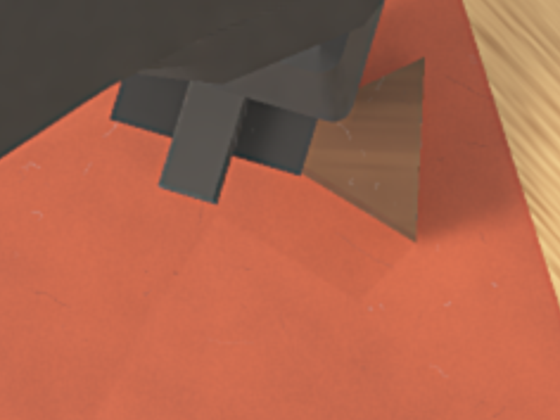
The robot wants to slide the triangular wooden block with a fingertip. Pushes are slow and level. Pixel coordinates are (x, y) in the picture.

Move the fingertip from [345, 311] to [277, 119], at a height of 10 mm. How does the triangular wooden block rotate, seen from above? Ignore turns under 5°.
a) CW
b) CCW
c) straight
a

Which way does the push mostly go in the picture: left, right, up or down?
up
